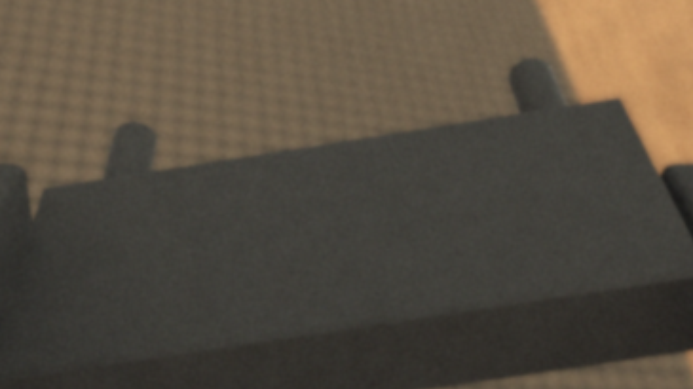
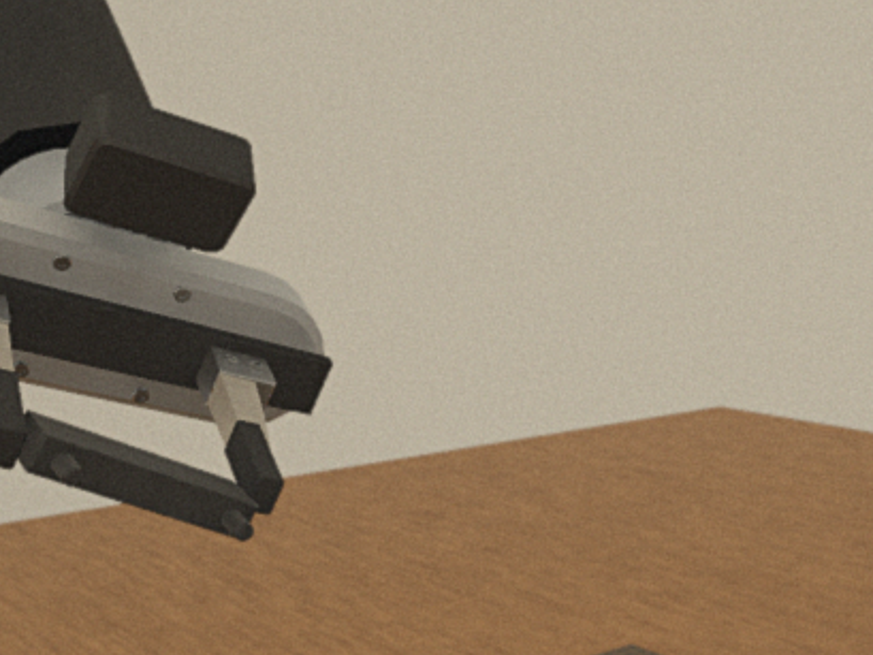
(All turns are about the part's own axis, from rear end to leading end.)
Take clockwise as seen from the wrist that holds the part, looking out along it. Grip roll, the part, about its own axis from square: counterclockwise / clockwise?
Counterclockwise

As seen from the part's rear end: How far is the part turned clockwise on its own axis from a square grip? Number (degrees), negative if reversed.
-9

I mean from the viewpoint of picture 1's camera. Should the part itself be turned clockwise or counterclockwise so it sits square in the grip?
Clockwise
